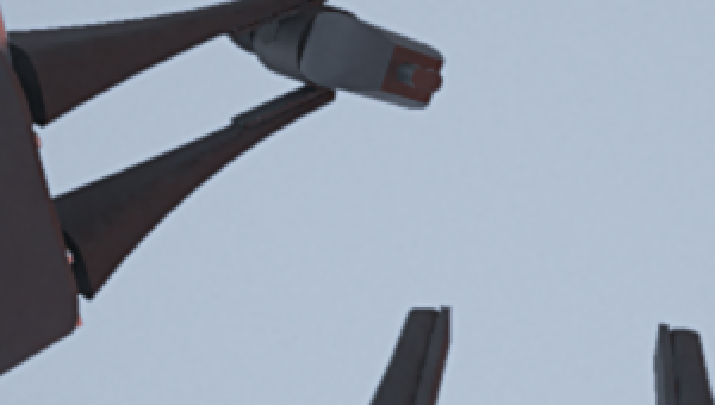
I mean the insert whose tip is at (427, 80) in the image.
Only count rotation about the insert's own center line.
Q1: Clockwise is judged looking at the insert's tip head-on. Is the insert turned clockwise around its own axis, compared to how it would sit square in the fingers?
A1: Yes

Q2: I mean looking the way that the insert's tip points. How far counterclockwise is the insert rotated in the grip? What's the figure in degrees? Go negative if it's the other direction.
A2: 31
